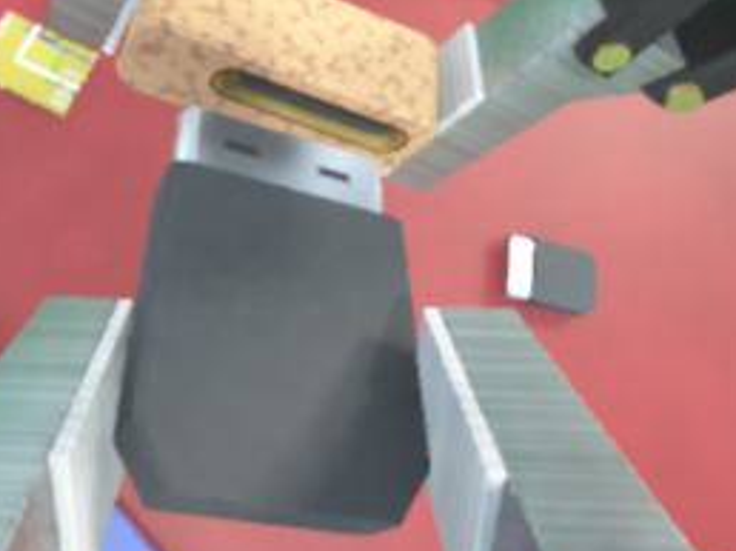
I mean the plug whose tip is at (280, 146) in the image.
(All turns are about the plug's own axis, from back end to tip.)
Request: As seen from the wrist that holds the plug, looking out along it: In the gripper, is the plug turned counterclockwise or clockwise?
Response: Clockwise
